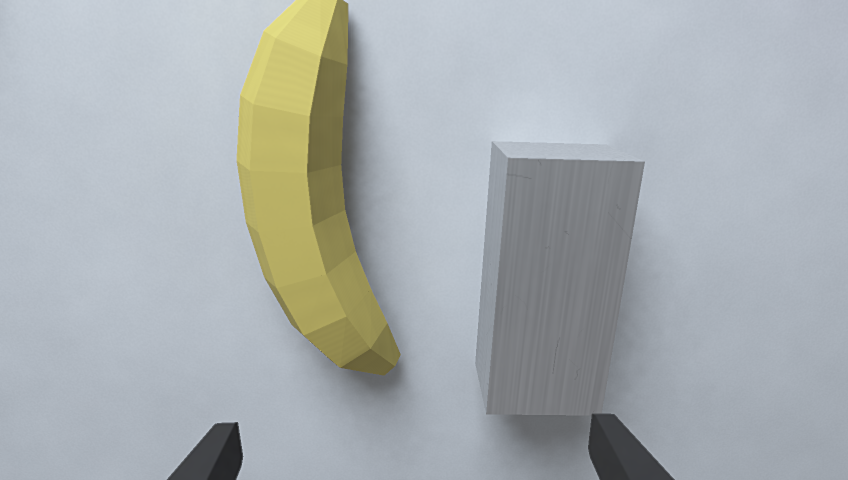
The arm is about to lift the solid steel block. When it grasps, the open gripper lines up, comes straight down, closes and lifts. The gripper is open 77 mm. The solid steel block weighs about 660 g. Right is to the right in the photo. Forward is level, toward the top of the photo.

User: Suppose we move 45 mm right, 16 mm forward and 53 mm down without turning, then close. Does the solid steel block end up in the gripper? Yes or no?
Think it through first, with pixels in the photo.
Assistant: Open fingertips: (437, 274) and (684, 270)
Their height above the table: 16 mm
Way in: clear.
The fingers overlap it by 13 mm from their tips.
Width at the pads: 36 mm
Once gripped, the pads press on it head-on.
Weight: about 660 g
Center of mass: (546, 278), 3 mm horizontally from the middle of where it's gripped
The pads can hold that.
Answer: Yes

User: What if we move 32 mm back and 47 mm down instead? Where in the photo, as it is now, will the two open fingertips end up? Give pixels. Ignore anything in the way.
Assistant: (296, 421) and (533, 416)

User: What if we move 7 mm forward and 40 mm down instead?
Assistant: (281, 324) and (547, 318)

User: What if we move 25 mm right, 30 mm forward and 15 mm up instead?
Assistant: (339, 355) and (773, 346)

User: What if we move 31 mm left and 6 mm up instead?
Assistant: (80, 463) and (453, 453)

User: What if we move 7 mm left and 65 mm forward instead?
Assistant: (160, 143) and (589, 138)

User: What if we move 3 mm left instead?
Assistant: (225, 439) and (574, 431)
